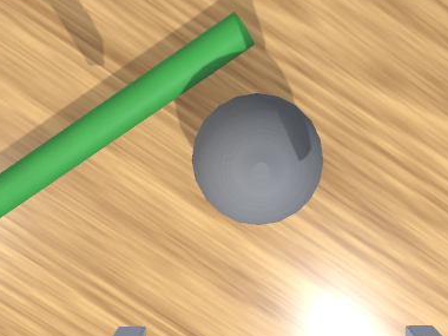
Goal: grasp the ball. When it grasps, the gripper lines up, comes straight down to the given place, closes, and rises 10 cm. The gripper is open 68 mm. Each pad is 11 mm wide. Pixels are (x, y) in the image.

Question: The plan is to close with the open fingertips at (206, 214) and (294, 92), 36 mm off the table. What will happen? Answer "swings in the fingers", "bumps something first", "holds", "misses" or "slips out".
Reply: holds
